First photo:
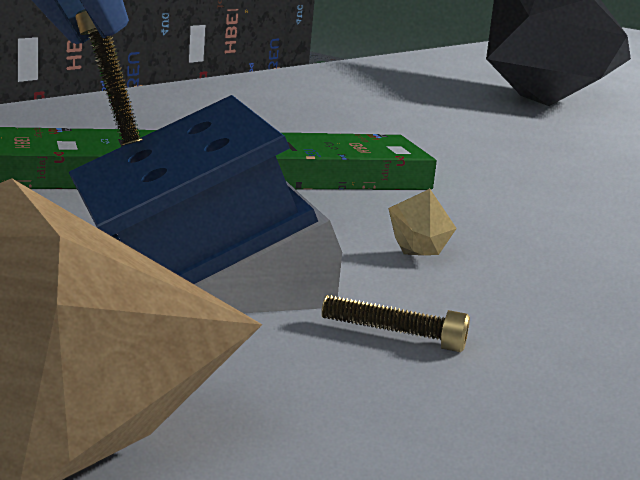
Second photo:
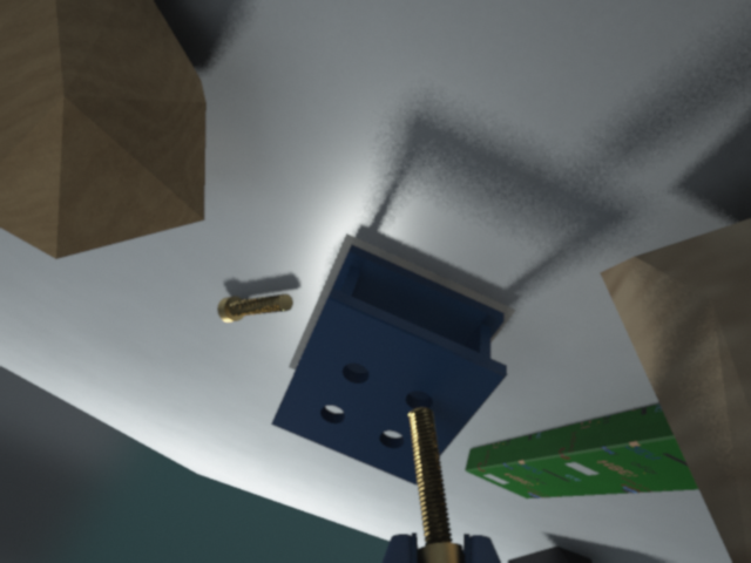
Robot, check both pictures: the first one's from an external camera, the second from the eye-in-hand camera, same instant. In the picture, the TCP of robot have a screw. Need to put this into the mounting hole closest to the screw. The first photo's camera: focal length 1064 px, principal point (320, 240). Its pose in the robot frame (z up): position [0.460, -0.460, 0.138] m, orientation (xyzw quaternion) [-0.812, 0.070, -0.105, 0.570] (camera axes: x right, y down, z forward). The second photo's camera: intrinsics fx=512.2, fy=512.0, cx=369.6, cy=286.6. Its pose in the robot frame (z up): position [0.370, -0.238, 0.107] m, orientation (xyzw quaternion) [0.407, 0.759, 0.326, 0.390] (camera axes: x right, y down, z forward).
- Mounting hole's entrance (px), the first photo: (140, 156)
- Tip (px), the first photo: (132, 143)
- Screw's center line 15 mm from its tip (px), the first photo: (115, 86)
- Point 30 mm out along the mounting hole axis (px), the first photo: (90, 49)
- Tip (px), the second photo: (420, 412)
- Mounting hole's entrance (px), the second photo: (419, 400)
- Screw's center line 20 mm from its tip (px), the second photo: (432, 499)
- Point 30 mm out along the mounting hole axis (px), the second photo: (403, 511)
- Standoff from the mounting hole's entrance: 3.8 mm
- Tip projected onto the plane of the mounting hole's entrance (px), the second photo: (422, 401)
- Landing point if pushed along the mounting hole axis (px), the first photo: (138, 156)

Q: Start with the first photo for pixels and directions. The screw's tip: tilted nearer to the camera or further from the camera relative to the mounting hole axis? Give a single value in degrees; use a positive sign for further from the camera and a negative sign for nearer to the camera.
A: -20

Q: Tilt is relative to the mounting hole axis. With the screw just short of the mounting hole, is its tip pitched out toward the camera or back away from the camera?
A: Out toward the camera

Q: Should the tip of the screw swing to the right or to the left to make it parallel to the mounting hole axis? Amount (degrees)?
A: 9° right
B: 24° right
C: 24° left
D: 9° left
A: A

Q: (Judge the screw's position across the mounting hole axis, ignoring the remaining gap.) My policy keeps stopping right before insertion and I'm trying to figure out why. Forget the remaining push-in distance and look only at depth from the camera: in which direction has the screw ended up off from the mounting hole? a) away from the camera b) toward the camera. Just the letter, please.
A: a

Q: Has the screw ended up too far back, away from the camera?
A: Yes
